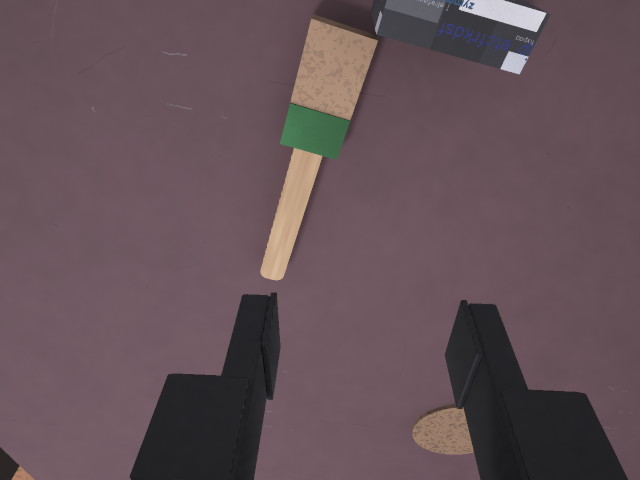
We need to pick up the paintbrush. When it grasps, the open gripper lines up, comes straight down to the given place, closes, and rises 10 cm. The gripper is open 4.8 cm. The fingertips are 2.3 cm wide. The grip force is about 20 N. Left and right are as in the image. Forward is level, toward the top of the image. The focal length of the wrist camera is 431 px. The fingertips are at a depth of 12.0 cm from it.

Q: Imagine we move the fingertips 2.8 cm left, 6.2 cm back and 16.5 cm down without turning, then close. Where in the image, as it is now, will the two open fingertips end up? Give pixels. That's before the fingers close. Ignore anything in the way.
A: (272, 195) and (343, 198)

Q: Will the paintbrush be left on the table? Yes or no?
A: No
